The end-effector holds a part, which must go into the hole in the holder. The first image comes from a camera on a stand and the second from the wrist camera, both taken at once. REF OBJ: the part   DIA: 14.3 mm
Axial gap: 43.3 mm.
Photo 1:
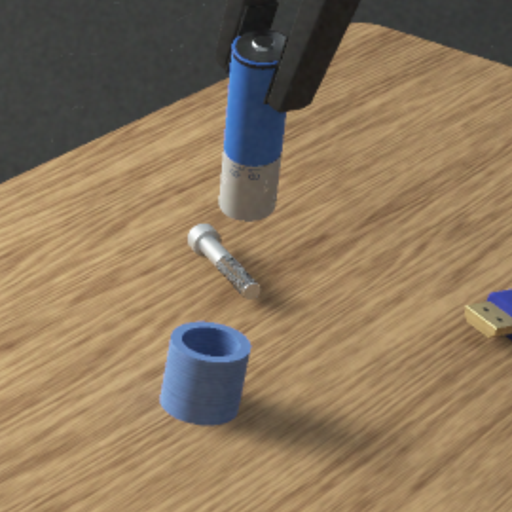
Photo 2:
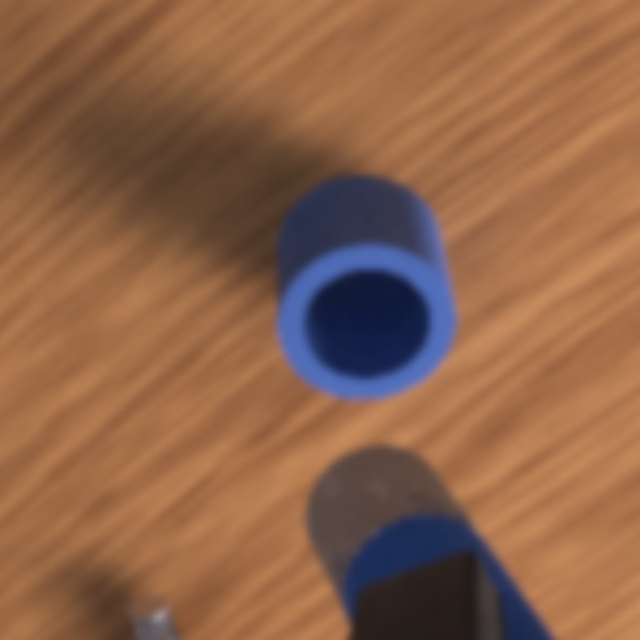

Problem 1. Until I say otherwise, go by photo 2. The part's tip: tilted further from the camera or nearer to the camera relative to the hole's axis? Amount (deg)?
further, 12.2 degrees
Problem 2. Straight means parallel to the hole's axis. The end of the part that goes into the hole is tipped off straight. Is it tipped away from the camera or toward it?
away
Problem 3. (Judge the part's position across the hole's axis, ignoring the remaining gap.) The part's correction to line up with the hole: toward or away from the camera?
Away
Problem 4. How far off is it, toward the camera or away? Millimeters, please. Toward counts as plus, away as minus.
+3.5 mm
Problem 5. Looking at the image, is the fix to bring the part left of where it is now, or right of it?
The fix is to bring it right.
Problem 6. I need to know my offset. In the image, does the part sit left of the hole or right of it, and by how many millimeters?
Left of it, 1.2 mm
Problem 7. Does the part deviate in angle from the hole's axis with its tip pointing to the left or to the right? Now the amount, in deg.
left, 10.4 degrees
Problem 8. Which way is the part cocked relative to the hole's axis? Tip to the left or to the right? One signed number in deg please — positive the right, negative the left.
-10.4
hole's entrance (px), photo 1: x=210, y=341
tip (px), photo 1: x=247, y=204
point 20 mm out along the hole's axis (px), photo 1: x=222, y=277
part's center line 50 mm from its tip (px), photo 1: x=263, y=45
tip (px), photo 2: x=375, y=510
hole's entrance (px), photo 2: x=367, y=324
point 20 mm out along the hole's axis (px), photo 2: x=376, y=412
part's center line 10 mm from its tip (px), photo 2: x=398, y=550
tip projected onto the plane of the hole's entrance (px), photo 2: x=354, y=301
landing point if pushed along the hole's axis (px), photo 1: x=219, y=347
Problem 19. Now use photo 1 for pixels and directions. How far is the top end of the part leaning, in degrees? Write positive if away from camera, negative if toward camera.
-15.5°
